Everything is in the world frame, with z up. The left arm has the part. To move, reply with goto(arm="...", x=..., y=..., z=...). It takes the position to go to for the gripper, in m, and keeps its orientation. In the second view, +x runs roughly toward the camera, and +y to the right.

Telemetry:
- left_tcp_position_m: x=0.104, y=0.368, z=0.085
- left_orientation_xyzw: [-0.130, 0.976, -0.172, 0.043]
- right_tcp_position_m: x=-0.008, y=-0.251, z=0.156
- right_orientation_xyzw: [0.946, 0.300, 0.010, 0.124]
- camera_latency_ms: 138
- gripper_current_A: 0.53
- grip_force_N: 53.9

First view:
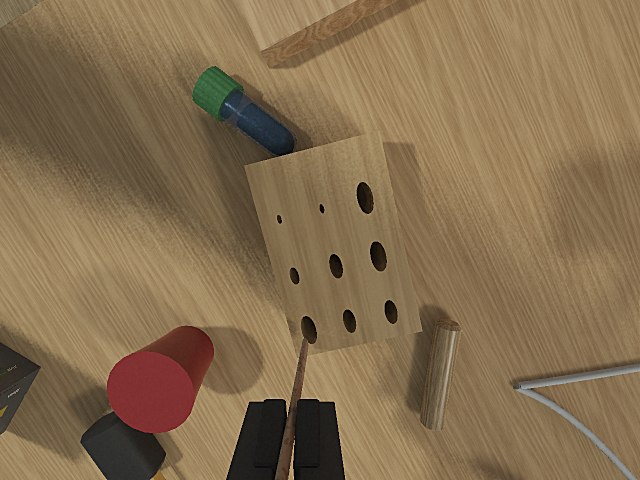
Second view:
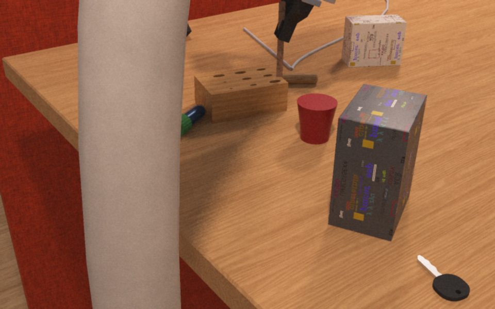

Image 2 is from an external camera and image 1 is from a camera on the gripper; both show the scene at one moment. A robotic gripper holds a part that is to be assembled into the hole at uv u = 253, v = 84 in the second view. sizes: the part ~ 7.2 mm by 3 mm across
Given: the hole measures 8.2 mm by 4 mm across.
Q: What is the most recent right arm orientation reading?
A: [0.946, 0.300, 0.010, 0.124]

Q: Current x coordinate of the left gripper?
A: 0.104
